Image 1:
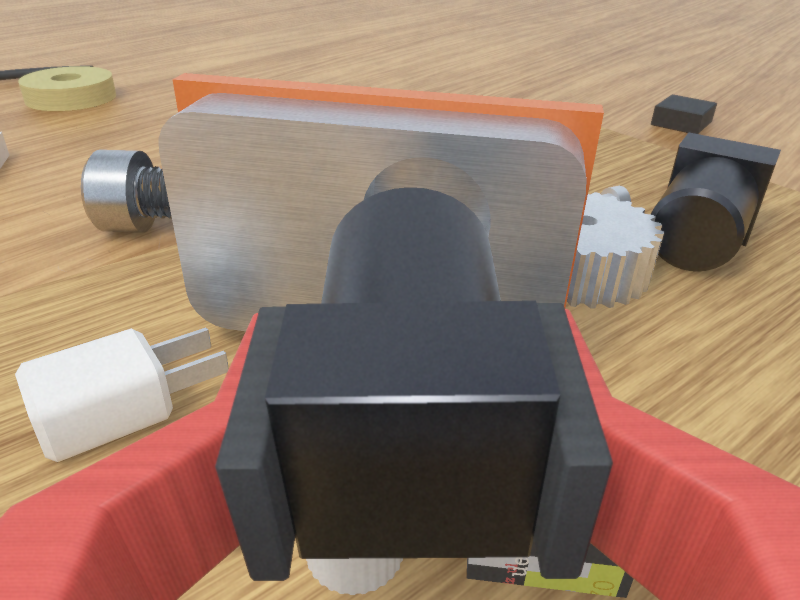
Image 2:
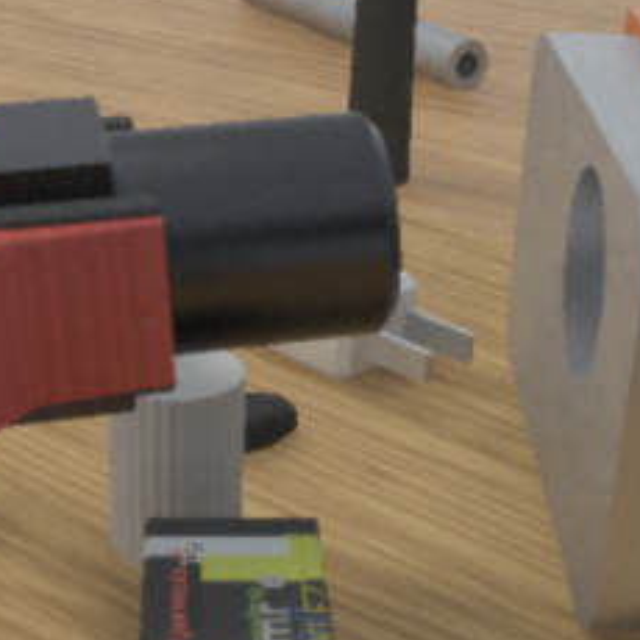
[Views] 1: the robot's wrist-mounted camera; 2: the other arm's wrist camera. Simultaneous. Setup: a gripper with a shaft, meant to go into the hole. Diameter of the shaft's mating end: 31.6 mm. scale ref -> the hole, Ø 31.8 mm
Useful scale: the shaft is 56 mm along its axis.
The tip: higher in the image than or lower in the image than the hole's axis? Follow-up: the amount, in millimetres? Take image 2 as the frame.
Higher, 6.3 mm
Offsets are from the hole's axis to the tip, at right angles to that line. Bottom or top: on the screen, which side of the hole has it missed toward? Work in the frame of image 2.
top
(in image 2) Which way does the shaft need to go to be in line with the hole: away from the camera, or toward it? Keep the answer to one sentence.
It needs to go away from the camera.
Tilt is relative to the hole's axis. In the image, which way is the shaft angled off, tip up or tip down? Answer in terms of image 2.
Tip up
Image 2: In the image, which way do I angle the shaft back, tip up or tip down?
Tip down
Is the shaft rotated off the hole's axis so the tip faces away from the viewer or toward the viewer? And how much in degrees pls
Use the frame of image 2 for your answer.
Away, 8.6°
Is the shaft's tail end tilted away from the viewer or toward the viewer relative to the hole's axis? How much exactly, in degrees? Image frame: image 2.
Toward, 8.6°
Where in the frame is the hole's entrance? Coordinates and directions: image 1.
(425, 219)
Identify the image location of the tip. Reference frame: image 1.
(410, 253)
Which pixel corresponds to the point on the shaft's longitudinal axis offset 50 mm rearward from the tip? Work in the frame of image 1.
(412, 455)
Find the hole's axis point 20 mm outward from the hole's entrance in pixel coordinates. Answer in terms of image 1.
(410, 259)
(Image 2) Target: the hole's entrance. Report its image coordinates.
(582, 274)
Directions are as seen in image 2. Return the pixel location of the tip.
(378, 221)
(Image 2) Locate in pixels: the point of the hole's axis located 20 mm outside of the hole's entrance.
(446, 268)
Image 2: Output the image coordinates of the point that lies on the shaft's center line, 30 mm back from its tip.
(167, 242)
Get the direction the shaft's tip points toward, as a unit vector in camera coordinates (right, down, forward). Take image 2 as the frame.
[0.98, -0.11, 0.18]
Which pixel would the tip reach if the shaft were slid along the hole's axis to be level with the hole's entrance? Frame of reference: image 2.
(590, 230)
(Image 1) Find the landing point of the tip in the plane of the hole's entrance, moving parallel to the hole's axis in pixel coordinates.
(433, 192)
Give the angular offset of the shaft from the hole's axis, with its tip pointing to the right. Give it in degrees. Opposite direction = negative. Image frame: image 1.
-11.7
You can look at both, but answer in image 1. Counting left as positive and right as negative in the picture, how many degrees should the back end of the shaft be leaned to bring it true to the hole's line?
11.7°
